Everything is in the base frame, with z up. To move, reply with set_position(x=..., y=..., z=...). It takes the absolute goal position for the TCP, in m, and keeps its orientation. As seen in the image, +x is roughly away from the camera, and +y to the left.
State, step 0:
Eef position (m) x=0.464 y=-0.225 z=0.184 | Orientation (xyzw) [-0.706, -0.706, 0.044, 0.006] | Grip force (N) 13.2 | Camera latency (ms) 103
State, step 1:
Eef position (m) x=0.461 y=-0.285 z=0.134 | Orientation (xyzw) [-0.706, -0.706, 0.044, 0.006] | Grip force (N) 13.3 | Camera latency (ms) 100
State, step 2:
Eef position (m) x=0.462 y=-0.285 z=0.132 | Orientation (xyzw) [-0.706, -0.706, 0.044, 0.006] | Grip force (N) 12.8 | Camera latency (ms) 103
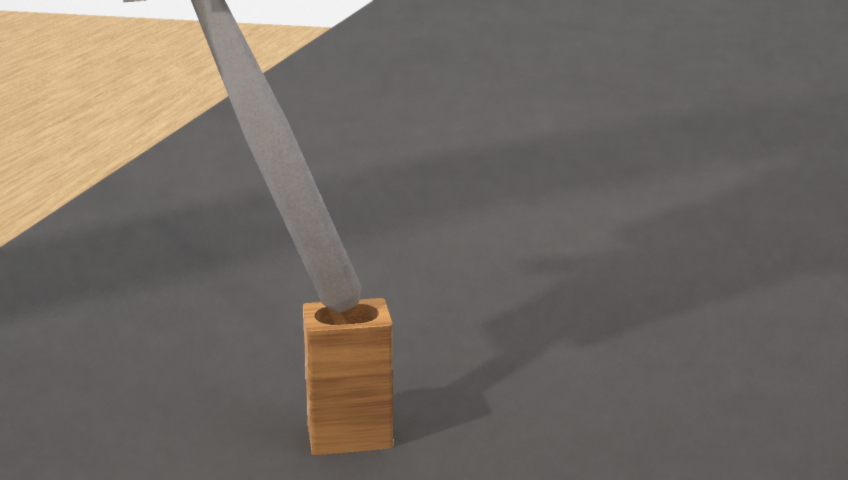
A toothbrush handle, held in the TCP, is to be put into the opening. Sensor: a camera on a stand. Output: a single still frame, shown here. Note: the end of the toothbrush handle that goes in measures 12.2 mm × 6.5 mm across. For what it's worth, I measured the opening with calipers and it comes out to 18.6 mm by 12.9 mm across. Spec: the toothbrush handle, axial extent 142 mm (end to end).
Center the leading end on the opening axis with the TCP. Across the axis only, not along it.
set_position(x=0.460, y=-0.285, z=0.132)
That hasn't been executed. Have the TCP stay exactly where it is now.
set_position(x=0.462, y=-0.285, z=0.132)
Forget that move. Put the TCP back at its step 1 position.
set_position(x=0.461, y=-0.285, z=0.134)
